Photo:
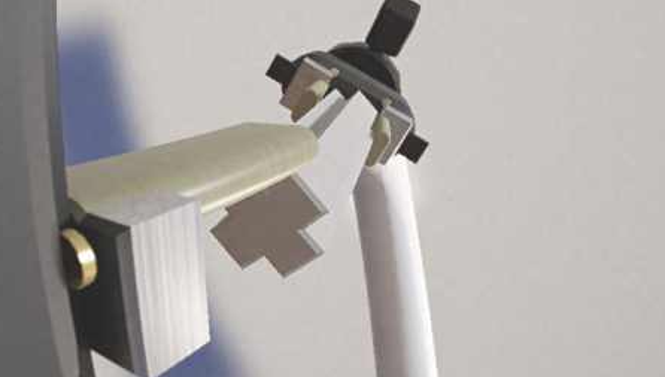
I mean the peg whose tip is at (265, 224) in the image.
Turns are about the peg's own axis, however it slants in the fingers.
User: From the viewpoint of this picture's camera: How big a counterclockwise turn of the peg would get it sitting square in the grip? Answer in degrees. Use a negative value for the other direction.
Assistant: 18.5
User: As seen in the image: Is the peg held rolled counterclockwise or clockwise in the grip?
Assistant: clockwise
